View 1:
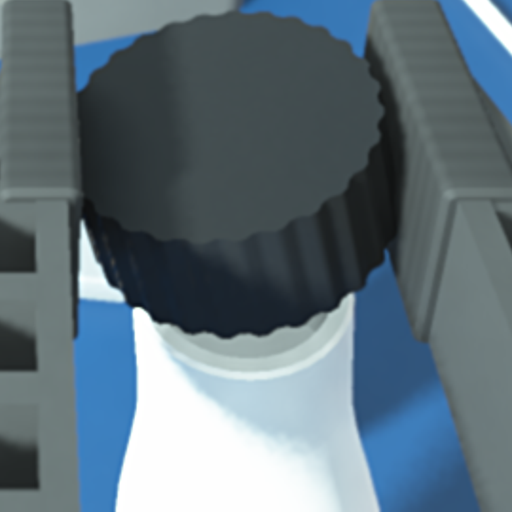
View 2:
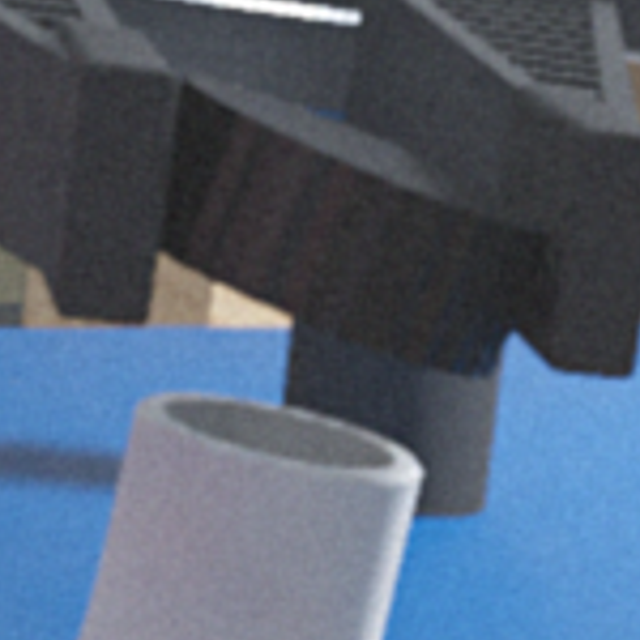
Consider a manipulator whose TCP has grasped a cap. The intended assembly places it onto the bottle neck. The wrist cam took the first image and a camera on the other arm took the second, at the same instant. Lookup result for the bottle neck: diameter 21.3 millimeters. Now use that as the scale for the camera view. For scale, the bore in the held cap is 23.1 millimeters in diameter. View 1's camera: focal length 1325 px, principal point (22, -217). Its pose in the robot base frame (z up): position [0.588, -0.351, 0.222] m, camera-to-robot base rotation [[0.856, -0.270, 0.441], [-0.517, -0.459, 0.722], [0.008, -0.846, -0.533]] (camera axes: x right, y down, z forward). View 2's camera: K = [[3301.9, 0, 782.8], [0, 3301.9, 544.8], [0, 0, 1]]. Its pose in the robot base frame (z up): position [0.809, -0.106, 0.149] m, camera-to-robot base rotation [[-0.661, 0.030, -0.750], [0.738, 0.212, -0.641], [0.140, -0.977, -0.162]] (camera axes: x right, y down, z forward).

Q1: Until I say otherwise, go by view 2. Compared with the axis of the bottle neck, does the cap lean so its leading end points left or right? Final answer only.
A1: left

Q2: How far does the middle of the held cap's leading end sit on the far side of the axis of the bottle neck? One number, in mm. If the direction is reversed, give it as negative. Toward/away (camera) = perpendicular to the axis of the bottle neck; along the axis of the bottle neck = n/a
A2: 0.3

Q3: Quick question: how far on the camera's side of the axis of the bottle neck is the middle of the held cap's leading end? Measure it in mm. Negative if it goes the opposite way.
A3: -0.3

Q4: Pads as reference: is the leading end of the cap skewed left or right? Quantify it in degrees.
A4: left, 14.6 deg

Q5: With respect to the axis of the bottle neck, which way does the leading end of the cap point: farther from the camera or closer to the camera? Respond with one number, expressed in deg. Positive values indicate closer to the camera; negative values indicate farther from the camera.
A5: 1.4
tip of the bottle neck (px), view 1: (241, 281)
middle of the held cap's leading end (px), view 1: (240, 206)
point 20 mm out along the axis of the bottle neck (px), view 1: (238, 126)
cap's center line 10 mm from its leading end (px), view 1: (221, 127)
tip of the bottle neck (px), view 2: (280, 433)
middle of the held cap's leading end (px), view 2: (311, 298)
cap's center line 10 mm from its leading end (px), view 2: (363, 172)
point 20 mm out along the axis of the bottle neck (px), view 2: (342, 170)
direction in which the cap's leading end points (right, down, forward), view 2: [-0.40, 0.90, 0.14]
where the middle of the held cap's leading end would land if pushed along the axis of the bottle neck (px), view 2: (279, 432)
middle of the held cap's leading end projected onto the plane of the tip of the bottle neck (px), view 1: (242, 284)
